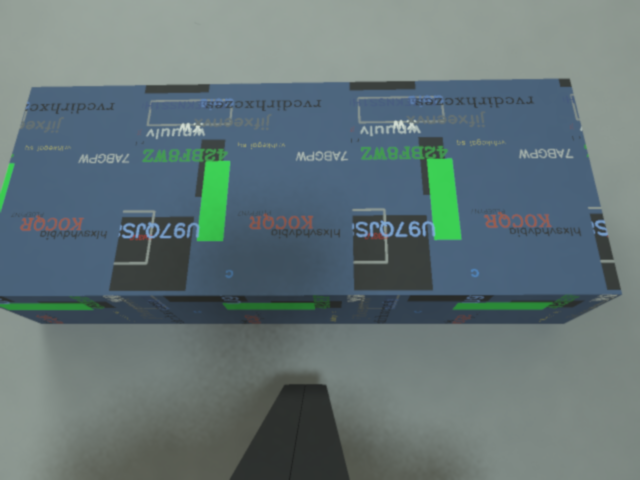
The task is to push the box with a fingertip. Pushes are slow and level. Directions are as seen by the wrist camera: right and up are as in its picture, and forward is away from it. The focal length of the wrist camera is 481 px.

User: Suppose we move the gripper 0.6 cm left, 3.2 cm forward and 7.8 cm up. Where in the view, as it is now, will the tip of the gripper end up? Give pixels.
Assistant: [294, 172]

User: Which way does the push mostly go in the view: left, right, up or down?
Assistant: up

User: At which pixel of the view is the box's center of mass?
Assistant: [297, 205]

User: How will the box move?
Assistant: It slides along with almost no turn.

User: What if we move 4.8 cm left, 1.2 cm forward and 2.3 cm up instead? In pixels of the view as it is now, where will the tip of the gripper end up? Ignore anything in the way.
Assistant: [175, 316]

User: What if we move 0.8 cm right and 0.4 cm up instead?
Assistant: [329, 378]

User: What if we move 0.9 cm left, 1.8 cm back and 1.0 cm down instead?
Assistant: [275, 439]

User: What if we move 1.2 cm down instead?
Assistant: [305, 424]

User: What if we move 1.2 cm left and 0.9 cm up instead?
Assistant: [269, 363]
